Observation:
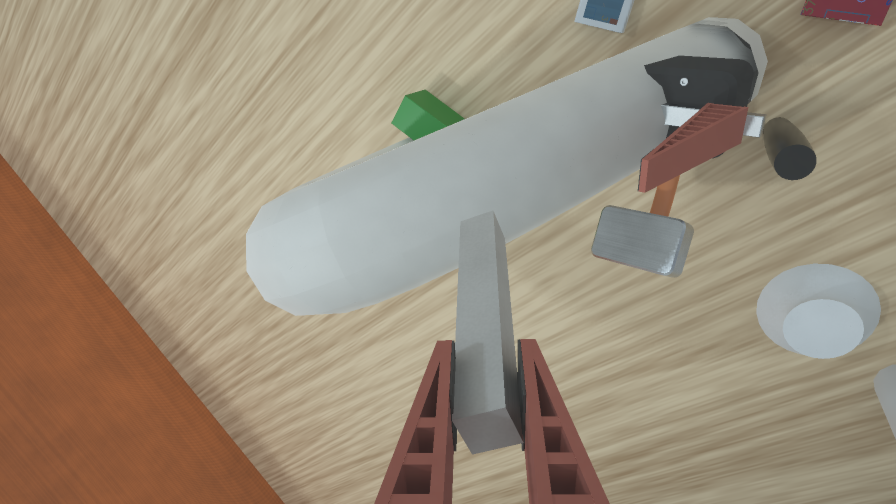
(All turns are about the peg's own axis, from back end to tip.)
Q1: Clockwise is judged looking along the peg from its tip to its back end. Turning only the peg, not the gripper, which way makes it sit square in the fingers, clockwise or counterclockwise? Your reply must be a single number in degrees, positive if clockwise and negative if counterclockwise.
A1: -19
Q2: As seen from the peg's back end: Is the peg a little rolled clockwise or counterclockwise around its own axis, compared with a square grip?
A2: counterclockwise
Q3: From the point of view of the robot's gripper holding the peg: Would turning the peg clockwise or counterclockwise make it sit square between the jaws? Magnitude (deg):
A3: clockwise, 19°
